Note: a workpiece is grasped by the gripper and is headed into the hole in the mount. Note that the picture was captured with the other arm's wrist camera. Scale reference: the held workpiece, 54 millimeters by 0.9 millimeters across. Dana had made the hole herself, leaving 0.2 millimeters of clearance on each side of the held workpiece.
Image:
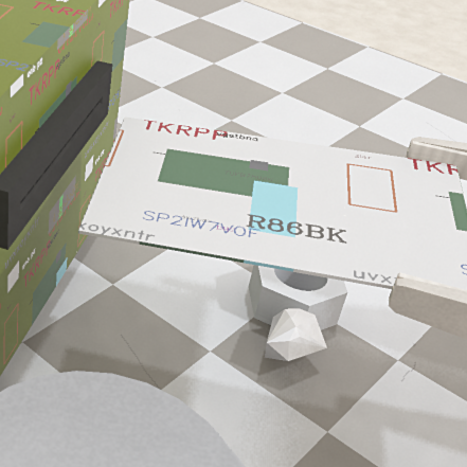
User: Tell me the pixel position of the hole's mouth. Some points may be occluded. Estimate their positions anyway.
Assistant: [65, 147]

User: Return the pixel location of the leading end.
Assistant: [103, 169]

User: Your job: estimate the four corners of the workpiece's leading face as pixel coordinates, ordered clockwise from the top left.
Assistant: [123, 119], [123, 122], [79, 229], [79, 226]

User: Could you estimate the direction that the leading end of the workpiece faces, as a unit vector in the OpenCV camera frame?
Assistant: [-0.96, -0.17, 0.21]

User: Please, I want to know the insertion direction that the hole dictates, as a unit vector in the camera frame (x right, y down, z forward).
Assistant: [-0.92, -0.26, 0.29]

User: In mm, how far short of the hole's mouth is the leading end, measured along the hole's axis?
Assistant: 10.5 mm

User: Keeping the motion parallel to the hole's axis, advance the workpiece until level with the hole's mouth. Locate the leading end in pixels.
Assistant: [64, 159]

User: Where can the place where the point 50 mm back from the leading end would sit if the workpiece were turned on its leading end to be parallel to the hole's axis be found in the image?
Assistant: [305, 220]

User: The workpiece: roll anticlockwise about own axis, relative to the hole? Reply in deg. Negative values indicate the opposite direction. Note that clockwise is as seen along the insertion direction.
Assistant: 0

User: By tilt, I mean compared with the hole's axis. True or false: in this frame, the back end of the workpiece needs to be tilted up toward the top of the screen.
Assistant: False

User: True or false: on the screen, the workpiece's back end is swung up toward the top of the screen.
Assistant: True

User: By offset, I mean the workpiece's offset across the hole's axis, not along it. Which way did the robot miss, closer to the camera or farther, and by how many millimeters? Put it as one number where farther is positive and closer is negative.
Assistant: +1.8 mm

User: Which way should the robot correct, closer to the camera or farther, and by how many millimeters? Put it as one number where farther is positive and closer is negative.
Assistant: -1.8 mm

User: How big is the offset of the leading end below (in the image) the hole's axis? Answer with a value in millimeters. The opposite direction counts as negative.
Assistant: 3.0

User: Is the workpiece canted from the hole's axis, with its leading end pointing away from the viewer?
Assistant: no
